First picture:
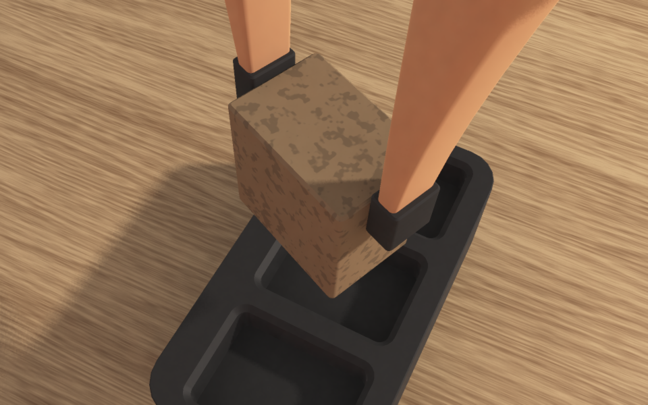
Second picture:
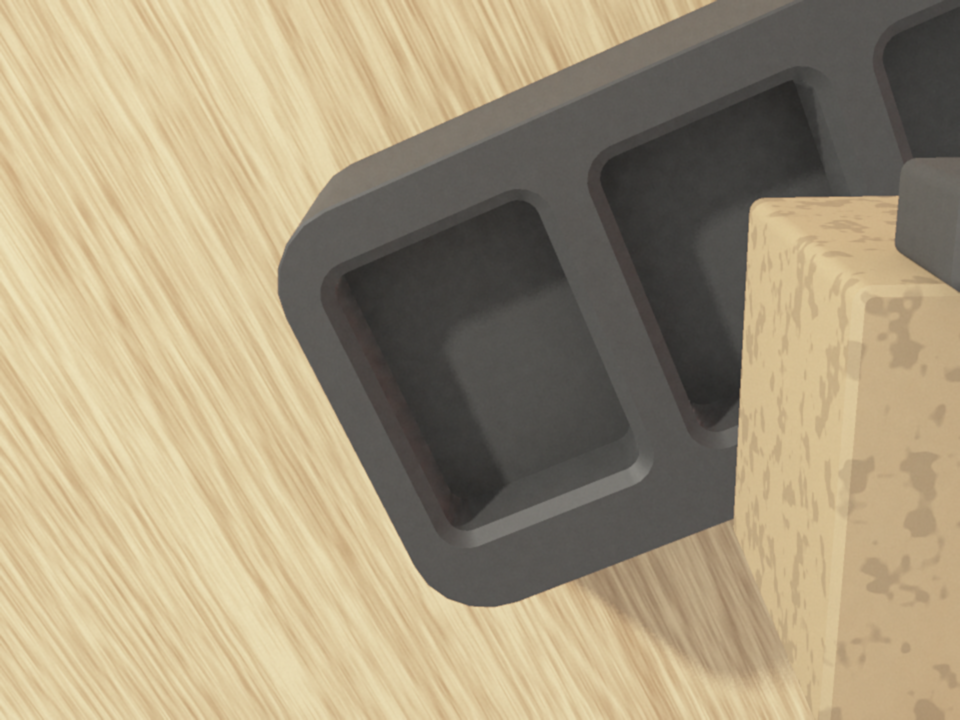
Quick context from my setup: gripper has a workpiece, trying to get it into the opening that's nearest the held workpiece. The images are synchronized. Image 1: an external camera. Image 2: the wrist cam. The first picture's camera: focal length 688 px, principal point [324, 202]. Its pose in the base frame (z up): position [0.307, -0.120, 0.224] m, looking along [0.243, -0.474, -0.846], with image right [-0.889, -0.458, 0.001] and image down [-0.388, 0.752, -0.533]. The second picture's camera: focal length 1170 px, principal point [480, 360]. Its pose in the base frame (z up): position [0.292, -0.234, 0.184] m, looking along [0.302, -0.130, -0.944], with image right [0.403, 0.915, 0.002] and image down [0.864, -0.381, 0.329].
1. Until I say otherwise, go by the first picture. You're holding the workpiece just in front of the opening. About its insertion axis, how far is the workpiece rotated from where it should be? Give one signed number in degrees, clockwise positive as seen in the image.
+23°
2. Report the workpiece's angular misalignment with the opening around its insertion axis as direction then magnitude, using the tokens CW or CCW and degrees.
CW 23
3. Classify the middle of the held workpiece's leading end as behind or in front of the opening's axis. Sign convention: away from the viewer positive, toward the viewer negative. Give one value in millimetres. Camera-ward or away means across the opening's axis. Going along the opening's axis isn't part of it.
-0.3
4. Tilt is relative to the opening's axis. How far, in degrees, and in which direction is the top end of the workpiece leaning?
2° to the right
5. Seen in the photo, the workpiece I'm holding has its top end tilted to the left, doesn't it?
No
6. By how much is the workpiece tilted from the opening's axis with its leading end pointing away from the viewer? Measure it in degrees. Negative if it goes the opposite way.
0
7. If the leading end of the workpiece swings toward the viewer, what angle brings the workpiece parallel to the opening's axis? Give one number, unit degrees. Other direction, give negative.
0
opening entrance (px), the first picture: [341, 271]
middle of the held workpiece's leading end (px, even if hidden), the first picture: [321, 219]
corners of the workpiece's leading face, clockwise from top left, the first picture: [241, 197], [312, 150], [404, 242], [331, 297]
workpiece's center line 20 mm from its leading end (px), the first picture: [324, 181]
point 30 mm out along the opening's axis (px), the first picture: [343, 225]
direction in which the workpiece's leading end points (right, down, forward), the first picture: [-0.04, 0.52, 0.85]
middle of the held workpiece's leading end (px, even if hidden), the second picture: [861, 372]
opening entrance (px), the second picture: [757, 268]
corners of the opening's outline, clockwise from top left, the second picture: [594, 167], [813, 73], [910, 362], [706, 443]
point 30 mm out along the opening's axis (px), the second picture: [812, 331]
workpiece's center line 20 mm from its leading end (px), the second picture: [917, 433]
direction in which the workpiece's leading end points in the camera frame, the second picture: [0.02, -0.30, 0.95]
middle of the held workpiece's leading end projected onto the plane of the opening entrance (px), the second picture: [790, 295]
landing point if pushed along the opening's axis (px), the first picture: [321, 271]
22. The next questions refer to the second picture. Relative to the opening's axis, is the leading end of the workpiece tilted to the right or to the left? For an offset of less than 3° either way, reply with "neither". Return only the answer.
neither
